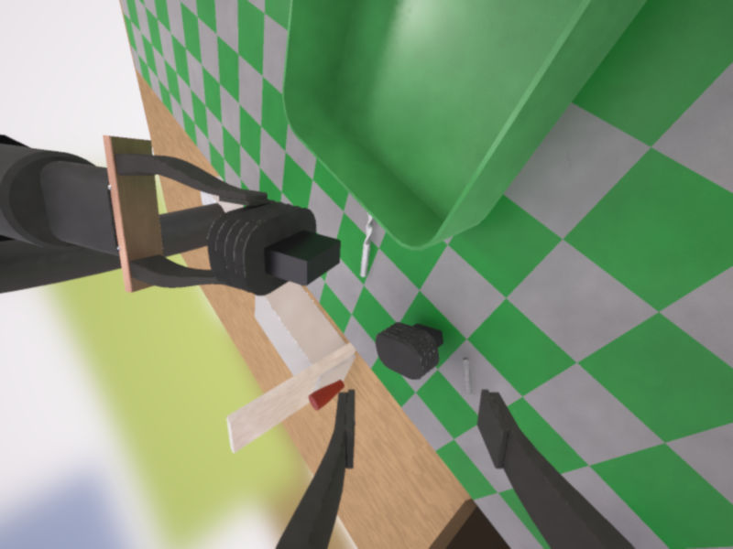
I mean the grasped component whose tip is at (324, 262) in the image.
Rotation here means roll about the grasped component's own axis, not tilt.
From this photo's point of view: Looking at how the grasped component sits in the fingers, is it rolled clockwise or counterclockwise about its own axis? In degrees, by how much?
counterclockwise, 8 degrees

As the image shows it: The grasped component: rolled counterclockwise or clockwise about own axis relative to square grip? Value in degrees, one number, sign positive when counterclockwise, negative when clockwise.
+8

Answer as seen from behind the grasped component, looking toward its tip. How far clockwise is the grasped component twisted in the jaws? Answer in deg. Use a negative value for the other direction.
+8
